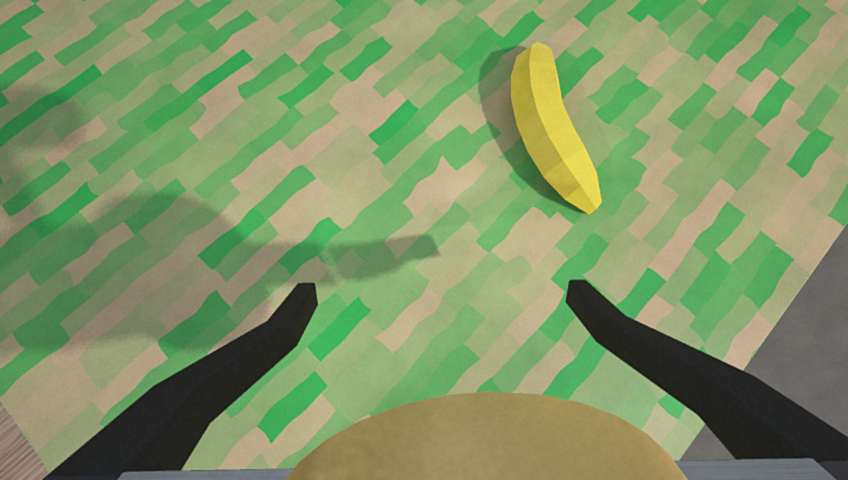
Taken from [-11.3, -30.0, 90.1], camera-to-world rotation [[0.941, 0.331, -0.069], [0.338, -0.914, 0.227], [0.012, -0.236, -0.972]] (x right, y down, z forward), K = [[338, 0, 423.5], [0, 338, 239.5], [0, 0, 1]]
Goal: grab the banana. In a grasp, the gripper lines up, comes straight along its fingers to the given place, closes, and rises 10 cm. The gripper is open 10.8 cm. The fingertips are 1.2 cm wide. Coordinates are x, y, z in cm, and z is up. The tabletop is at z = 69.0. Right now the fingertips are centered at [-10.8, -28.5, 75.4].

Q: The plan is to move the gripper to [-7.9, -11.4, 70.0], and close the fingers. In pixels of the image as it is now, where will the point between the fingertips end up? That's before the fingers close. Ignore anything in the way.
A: [556, 80]

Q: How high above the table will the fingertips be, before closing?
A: 1.0 cm

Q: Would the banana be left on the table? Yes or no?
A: No

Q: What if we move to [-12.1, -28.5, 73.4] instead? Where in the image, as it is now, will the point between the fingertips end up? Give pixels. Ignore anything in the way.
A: [414, 287]

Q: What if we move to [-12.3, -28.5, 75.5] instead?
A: [410, 281]

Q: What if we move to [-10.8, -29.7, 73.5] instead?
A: [432, 319]
